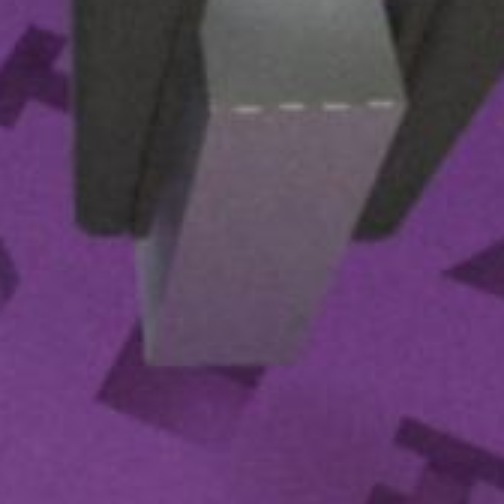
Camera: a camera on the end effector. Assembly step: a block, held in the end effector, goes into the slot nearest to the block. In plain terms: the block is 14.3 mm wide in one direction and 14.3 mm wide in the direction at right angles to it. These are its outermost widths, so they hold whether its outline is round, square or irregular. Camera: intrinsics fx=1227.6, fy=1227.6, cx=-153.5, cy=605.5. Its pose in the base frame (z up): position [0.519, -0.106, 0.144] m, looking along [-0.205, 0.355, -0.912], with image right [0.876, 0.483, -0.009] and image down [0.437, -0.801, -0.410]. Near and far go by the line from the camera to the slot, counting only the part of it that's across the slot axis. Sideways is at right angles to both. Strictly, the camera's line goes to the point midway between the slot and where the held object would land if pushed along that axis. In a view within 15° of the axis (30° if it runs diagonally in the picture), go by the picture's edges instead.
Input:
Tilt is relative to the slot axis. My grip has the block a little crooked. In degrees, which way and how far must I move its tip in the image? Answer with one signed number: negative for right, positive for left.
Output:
4°
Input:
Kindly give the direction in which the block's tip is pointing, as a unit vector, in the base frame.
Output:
[0.06, 0.00, -1.00]
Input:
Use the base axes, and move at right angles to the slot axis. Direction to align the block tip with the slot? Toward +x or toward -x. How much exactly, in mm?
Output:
0.0 mm
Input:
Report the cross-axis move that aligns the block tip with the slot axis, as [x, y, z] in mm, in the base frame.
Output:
[0.0, 0.0, 0.0]
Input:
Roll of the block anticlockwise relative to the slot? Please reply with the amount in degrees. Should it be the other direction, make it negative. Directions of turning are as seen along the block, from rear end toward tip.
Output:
28
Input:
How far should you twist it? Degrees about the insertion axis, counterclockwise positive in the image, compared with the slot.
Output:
-28
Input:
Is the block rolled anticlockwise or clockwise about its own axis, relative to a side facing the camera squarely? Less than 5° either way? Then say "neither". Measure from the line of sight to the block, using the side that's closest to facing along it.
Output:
Anticlockwise
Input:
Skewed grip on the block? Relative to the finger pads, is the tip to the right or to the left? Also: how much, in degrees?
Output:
4° right
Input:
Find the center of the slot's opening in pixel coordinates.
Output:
[184, 376]
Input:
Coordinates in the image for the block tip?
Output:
[213, 307]
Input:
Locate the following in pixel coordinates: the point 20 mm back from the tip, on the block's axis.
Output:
[260, 154]
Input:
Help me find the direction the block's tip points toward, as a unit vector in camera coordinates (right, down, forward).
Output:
[0.06, 0.44, 0.90]
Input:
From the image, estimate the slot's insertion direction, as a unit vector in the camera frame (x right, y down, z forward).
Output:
[0.01, 0.41, 0.91]
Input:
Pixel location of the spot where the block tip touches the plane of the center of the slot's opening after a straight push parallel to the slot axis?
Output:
[184, 376]
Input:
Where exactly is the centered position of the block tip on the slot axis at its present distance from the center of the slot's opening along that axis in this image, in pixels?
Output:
[213, 307]
